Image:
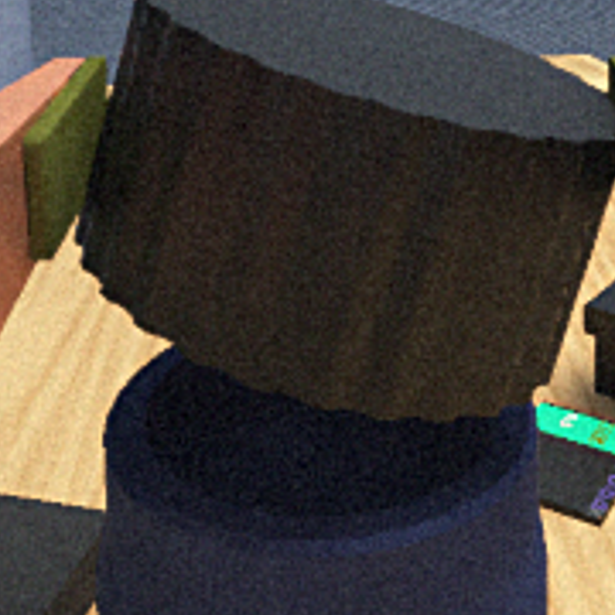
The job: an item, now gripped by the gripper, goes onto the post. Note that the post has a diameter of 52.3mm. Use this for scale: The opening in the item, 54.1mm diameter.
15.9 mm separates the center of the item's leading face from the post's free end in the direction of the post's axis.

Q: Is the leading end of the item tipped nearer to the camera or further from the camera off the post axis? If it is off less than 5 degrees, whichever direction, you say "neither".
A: neither
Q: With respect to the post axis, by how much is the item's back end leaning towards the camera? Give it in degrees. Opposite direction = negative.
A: -1
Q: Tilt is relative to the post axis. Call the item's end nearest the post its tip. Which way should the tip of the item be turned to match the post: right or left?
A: Right
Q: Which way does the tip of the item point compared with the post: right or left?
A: Left
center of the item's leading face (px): (318, 276)
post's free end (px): (322, 402)
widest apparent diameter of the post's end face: 416 px
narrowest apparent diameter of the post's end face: 233 px
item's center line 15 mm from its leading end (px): (352, 160)
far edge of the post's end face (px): (321, 306)
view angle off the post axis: 59 degrees
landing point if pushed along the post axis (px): (319, 398)
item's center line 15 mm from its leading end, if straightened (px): (317, 156)
